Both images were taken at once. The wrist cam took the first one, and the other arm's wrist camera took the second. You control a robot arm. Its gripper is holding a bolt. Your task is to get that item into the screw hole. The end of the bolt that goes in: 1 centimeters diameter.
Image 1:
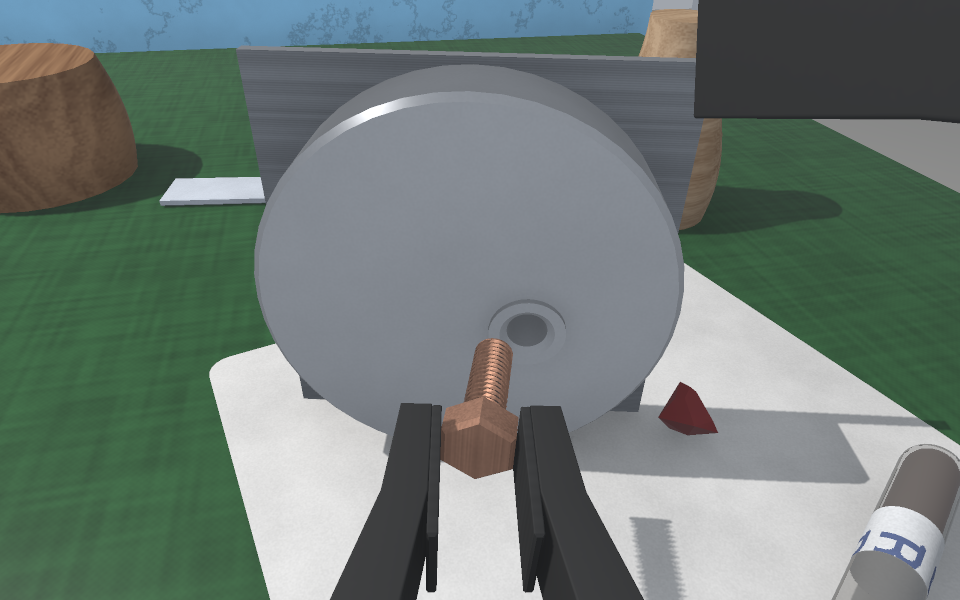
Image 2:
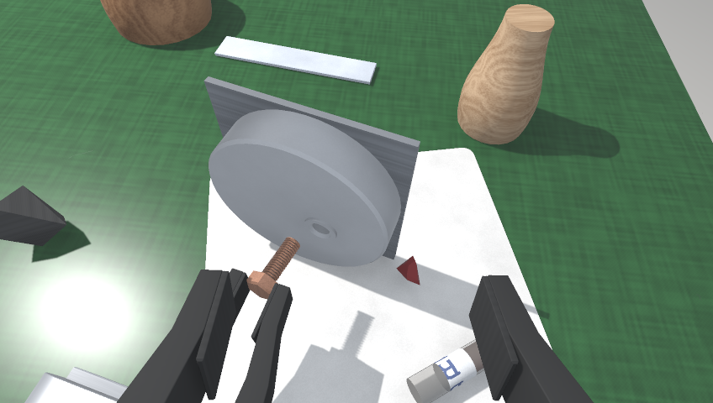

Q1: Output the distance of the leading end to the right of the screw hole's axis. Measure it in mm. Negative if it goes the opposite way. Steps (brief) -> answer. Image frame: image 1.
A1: Leading end at [493, 353], screw hole at [527, 335]
Gap along the axis ≈ 15.9 mm
Pushed straight in, it lands at [495, 316]
Its miss has a component of 32.0 px to the left
Scale that way ≈ 3.6 px/mm
Offset = 32.0 / 3.6 = 8.9 mm
Answer: -8.9
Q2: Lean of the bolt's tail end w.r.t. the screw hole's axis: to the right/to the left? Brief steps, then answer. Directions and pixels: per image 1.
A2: Leading end at [493, 353]
30 mm back along its center line: [479, 435]
If it were straight, that would be at [490, 442]
The difference has a component of 10.9 px to the left
At about 4.65 px/mm, that's 10.9 / 4.65 = 2.3 mm
Its tail end leans asin(2.3 / 30) = 4° that way, so its leading end points to the right
Answer: Left
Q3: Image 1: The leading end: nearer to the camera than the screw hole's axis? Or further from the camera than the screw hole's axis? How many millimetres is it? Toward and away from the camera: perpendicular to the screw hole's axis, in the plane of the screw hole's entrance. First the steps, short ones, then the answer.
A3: Image 1: leading end at [493, 353], screw hole at [527, 335]
Image 2: leading end at [293, 242], screw hole at [319, 231]
Let g be the gap along the axis, d the offset away from image 1's camera, and s the offset to the right in image 1
s ≈ -8.9 mm
In image 1 it looks 4.3 mm out along the axis: 0.61 g + 0.79 d + 0.03 s = 4.3
In image 2 it looks 12.7 mm out along the axis: 0.9 g + 0.42 d - 0.14 s = 12.7
Solving: g = 15.7 mm, d = -6.3 mm
Answer: Nearer, 6.3 mm
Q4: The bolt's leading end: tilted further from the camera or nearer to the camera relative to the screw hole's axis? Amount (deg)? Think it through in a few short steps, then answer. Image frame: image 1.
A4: If it were straight, the bolt would be seen about 40° from end-on
It's seen about 36° from end-on
Its tail end leans 40 - 36 = 4° nearer to the camera, so its leading end points further from the camera
Answer: Further, 4°
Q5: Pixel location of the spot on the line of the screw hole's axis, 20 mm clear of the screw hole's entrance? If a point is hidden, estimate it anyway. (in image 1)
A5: [528, 383]
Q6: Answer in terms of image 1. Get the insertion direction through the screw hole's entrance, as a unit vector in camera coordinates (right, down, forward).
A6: [0.04, -0.57, 0.82]
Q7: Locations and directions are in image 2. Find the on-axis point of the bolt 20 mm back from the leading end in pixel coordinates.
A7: [274, 269]
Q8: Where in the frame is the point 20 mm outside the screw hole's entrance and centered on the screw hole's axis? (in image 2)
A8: [305, 258]
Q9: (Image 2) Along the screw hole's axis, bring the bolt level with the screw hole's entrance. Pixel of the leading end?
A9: [305, 220]
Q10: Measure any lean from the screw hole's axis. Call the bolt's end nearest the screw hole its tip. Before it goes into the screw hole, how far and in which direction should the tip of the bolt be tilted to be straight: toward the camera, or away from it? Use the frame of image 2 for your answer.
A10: 2° toward the camera
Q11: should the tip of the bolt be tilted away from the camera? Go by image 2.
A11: no
